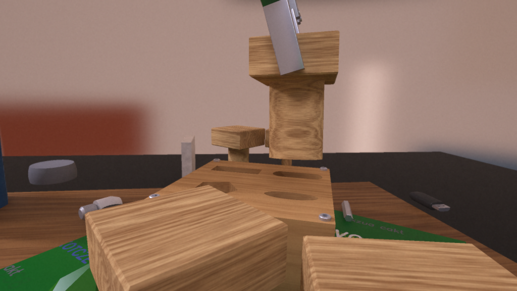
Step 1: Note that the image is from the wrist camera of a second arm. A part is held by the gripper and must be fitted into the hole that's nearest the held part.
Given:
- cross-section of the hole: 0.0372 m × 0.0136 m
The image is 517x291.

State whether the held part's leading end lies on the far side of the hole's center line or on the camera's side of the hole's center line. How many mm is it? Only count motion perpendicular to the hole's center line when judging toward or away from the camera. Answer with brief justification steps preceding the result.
Leading end at (295, 158), hole at (290, 195)
Gap along the axis ≈ 25.3 mm
Pushed straight in, it lands at (293, 192)
Its miss has a component of 3.1 px away from the camera
Scale that way ≈ 0.5 px/mm
Offset = 3.1 / 0.5 = 6.2 mm
=> Far side, 6.2 mm
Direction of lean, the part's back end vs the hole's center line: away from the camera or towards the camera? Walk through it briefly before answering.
If it were straight, the part would be seen about 77° from end-on
It's seen about 81° from end-on
Its back end leans 81 - 77 = 4° away from the camera, so its leading end points towards the camera
=> Away
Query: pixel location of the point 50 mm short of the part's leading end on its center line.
(296, 84)
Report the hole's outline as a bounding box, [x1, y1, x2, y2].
[264, 191, 317, 200]
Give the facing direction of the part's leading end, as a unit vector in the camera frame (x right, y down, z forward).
[0.00, 0.99, 0.10]
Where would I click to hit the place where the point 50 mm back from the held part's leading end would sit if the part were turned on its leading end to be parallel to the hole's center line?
(298, 84)
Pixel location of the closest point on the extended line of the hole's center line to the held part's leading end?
(292, 160)
